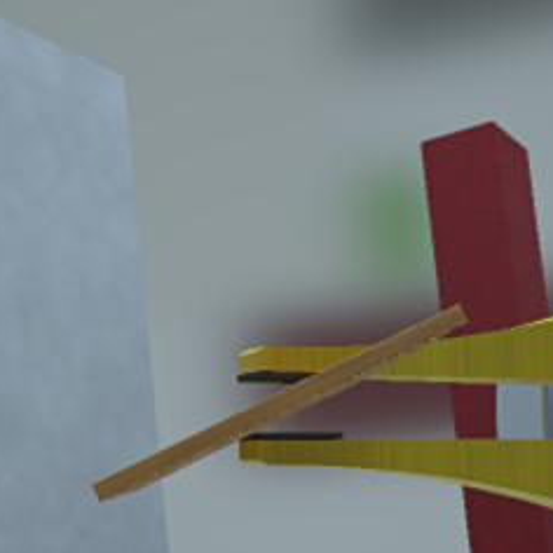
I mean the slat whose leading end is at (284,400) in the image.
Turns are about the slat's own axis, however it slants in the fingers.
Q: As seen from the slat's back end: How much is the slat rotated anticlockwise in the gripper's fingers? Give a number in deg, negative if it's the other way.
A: -26
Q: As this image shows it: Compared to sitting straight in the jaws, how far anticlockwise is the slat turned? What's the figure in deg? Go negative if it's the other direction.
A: 26
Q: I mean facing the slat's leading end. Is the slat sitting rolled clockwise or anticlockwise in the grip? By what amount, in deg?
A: anticlockwise, 26°
